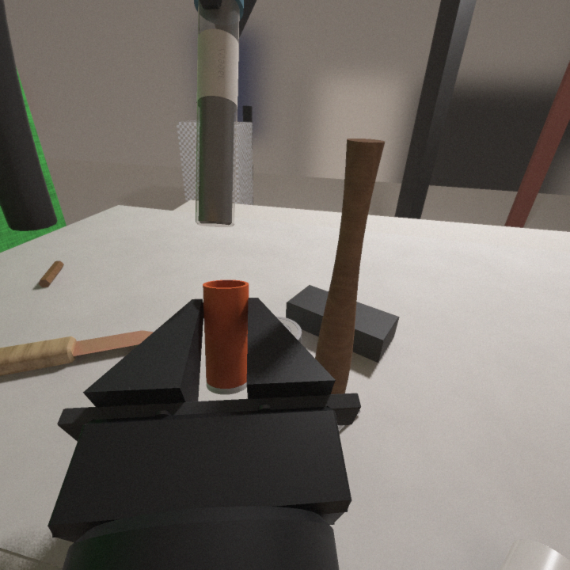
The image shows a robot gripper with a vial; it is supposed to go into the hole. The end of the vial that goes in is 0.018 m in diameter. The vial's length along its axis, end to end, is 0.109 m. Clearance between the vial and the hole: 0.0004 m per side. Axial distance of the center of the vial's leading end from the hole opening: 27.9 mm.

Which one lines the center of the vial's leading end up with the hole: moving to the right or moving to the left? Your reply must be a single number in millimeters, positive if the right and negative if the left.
4.4

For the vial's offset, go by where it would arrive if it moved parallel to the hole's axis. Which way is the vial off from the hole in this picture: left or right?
left

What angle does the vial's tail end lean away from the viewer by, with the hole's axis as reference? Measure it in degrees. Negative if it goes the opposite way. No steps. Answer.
6

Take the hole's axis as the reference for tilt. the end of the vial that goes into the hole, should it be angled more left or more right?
right

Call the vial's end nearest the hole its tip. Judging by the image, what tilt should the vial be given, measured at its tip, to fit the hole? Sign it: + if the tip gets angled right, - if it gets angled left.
2°

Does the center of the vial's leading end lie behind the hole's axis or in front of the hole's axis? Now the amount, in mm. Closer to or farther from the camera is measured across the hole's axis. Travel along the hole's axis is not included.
Unclear from this view: somewhere between 5.0 mm in front and 6.0 mm behind. I'd look again from closer, or from another side.
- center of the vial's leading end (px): [215, 225]
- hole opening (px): [226, 283]
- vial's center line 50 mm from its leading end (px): [217, 114]
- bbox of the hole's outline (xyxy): [206, 280, 245, 287]
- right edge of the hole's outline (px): [245, 283]
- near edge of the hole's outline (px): [226, 287]
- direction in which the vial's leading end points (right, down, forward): [-0.04, 1.00, 0.08]
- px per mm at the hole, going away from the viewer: 0.4
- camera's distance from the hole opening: 15.7 cm
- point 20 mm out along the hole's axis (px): [225, 242]
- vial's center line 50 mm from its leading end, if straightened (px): [212, 109]
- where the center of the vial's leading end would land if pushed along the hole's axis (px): [216, 283]
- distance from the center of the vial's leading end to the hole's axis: 4.6 mm
